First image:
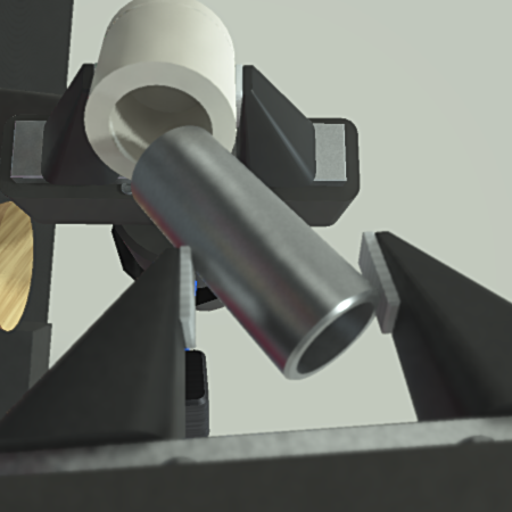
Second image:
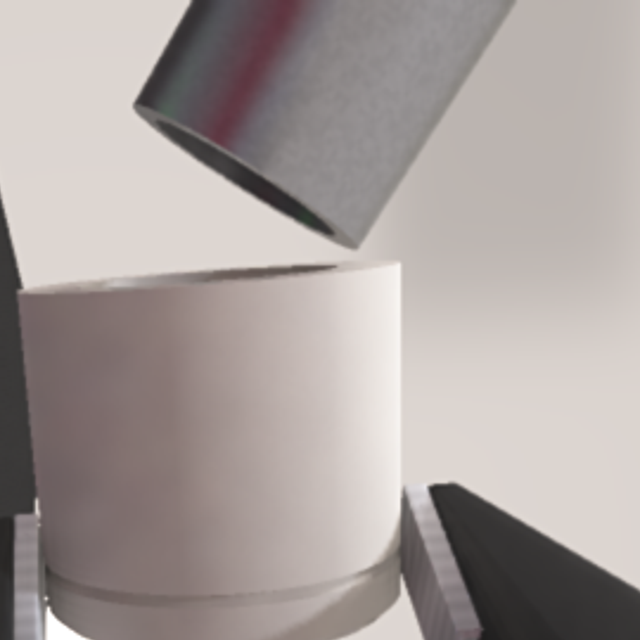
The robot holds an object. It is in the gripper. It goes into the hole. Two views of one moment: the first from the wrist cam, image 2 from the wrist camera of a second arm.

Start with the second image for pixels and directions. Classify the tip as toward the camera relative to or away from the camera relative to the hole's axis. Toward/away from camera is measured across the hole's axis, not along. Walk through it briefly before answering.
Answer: The second image: tip at (245, 179), hole at (205, 276)
The first image: tip at (174, 170), hole at (161, 131)
Let g be the gap along the axis, d the offset away from the second image's camera, and s the offset to the right in the second image
s ≈ 3.8 mm
In the second image it looks 7.5 mm out along the axis: 1.0 g + 0.04 d = 7.5
In the first image it looks 7.9 mm out along the axis: 0.61 g - 0.79 d - 0.04 s = 7.9
Solving: g = 7.7 mm, d = -4.3 mm
=> toward

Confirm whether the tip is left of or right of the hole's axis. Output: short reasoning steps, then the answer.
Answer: Tip at (245, 179), hole at (205, 276)
Gap along the axis ≈ 7.7 mm
Pushed straight in, it lands at (249, 274)
Its miss has a component of 43.8 px right
Scale that way ≈ 11.63 px/mm
Offset = 43.8 / 11.63 = 3.8 mm
=> right

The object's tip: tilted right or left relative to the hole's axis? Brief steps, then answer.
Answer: Tip at (245, 179)
10 mm back along its center line: (313, 66)
If it were straight, that would be at (240, 47)
The difference has a component of 72.9 px right
At about 12.64 px/mm, that's 72.9 / 12.64 = 5.8 mm
Its rear end leans asin(5.8 / 10) = 35° that way, so its tip points left
=> left
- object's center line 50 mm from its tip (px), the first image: (327, 330)
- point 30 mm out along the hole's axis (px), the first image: (149, 230)
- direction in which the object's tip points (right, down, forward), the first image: [-0.57, -0.66, 0.49]
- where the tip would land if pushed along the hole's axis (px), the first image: (176, 148)

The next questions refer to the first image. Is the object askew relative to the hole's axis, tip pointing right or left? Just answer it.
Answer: left

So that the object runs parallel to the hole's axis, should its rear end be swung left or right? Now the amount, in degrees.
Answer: left, 35 deg
